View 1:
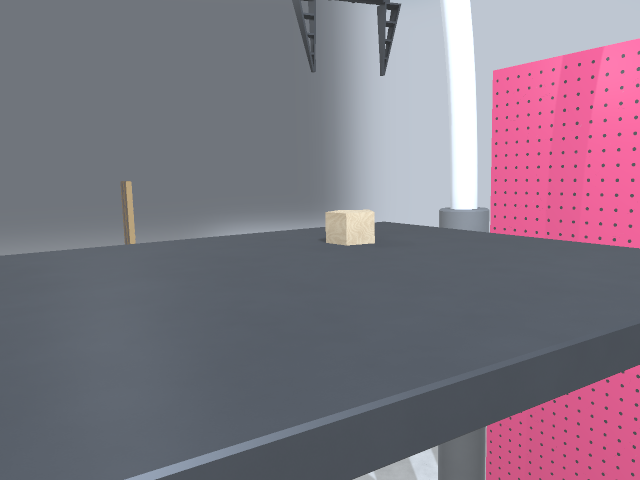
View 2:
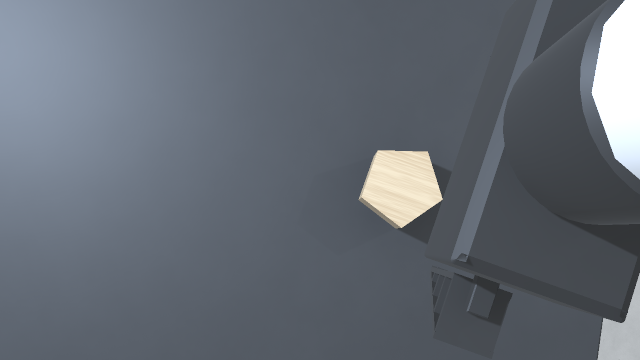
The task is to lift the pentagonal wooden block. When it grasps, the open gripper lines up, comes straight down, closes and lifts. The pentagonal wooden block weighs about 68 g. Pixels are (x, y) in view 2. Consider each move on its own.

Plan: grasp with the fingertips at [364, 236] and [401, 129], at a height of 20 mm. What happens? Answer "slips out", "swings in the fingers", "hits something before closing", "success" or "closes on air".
success

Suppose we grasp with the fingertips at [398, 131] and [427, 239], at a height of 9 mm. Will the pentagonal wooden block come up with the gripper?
Yes

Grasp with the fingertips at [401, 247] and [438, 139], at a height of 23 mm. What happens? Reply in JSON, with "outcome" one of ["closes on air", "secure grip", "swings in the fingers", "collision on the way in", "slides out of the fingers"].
{"outcome": "slides out of the fingers"}

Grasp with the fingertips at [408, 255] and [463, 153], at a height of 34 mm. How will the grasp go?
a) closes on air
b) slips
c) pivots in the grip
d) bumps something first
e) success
b

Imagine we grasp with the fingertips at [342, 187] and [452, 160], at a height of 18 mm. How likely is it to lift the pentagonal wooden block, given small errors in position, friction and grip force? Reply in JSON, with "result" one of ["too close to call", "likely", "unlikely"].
{"result": "likely"}

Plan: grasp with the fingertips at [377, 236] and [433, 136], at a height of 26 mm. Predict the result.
It's held firmly, and lifts cleanly.
